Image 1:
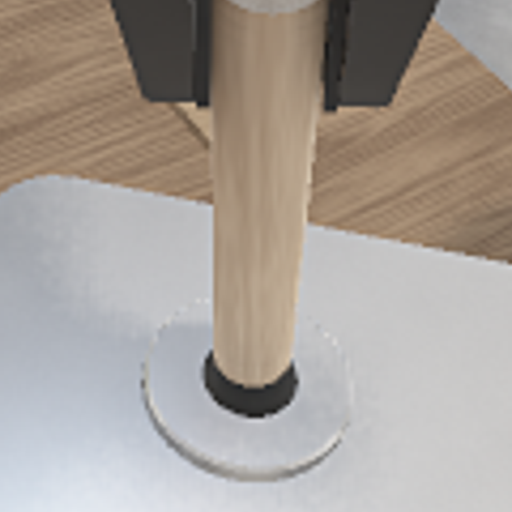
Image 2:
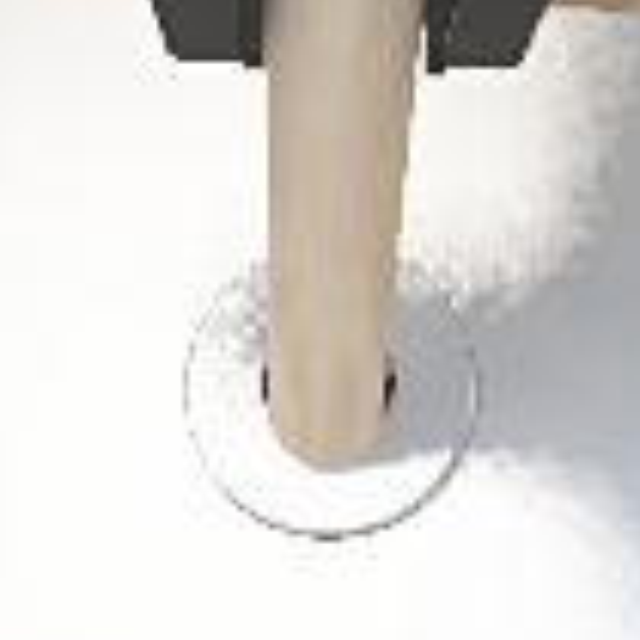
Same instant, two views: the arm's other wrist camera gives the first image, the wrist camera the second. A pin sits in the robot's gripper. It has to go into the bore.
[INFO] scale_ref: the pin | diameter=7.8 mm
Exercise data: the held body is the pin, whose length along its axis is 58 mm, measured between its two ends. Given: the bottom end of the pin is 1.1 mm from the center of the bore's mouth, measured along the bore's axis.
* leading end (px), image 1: [252, 349]
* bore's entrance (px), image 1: [250, 376]
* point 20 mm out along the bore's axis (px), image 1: [285, 243]
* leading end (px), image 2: [324, 414]
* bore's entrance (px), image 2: [328, 382]
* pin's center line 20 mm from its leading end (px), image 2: [331, 274]
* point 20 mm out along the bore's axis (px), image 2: [290, 307]
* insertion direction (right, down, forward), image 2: [0.11, 0.39, 0.92]
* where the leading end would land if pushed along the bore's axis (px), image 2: [326, 418]
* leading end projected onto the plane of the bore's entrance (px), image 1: [251, 356]
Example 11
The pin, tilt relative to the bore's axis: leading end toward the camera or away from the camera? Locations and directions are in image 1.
away
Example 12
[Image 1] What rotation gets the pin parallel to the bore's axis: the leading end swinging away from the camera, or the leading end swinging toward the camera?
toward
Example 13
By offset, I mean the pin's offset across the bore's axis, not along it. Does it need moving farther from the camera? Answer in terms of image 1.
No.
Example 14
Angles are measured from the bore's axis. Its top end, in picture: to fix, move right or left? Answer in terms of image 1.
right
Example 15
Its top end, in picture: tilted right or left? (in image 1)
left
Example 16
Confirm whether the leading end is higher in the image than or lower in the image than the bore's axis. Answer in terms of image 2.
lower
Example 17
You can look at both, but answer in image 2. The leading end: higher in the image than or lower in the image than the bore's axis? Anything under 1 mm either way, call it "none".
lower
